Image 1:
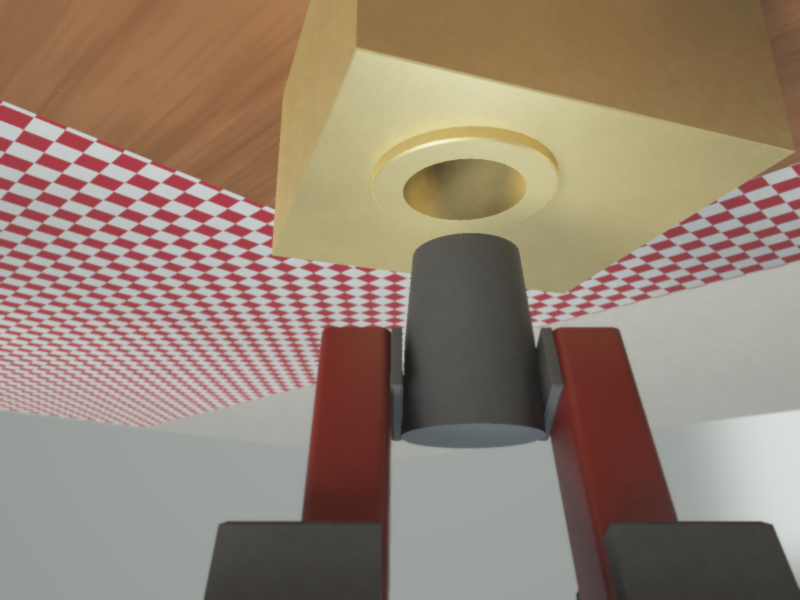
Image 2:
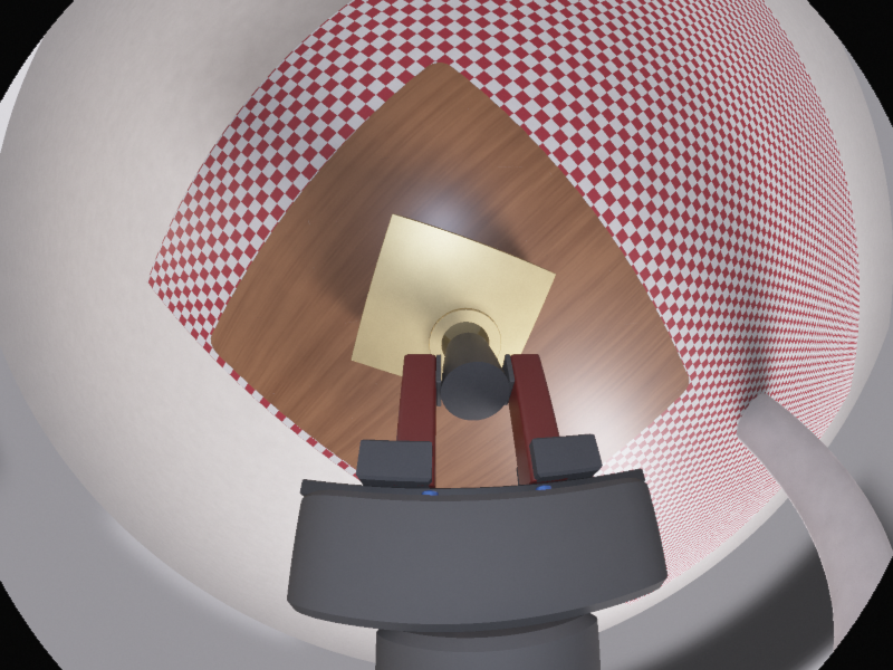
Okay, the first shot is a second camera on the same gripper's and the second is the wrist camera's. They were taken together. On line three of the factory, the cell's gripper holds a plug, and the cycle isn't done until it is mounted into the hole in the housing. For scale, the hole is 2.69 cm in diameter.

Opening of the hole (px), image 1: x=464, y=192
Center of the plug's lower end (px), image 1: x=465, y=257
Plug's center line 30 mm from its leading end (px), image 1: x=471, y=395
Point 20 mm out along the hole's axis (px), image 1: x=467, y=276
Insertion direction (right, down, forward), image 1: [0.00, -0.94, 0.35]
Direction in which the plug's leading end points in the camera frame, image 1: [0.00, -0.93, 0.36]
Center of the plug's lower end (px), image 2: x=467, y=353
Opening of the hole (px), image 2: x=465, y=344
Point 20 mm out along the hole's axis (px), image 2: x=468, y=359
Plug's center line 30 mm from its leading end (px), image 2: x=473, y=382
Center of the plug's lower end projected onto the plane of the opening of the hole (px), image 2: x=465, y=342
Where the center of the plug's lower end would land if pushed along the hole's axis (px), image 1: x=463, y=195
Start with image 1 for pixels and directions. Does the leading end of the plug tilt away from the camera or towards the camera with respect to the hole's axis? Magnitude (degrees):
Away, 1°
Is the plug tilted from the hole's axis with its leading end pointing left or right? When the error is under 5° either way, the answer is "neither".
neither
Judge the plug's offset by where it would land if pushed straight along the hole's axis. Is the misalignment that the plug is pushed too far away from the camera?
Yes
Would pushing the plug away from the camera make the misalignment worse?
Yes
